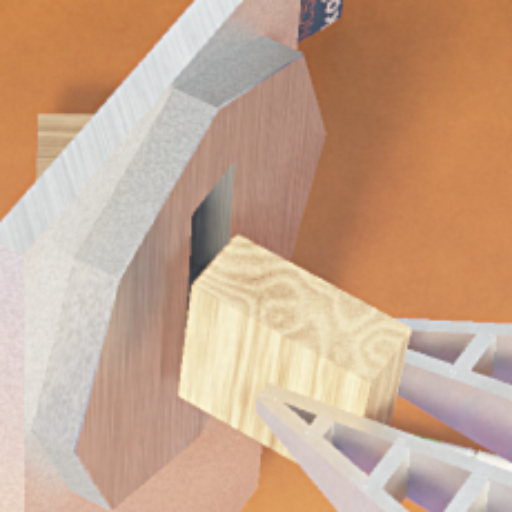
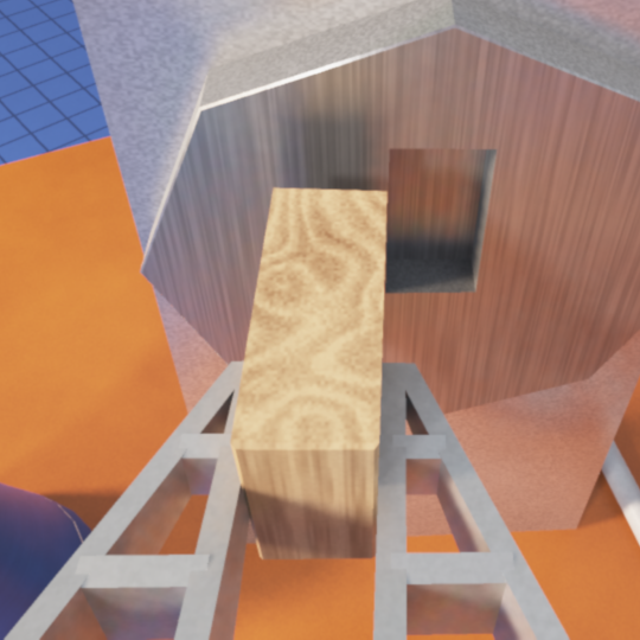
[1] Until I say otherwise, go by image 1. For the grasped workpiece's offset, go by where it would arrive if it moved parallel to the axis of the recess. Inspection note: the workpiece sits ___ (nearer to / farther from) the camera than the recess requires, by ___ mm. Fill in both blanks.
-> Nearer to, 11.4 mm

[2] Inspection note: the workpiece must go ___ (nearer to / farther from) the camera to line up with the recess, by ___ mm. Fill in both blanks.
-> Farther from, 11.4 mm

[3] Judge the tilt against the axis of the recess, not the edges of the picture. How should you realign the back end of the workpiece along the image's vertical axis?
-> Tilt it up

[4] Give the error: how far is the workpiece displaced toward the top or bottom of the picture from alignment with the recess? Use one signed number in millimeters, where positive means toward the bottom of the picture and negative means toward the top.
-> +12.6 mm

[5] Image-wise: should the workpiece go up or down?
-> Up

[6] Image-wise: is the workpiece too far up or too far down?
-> Too far down
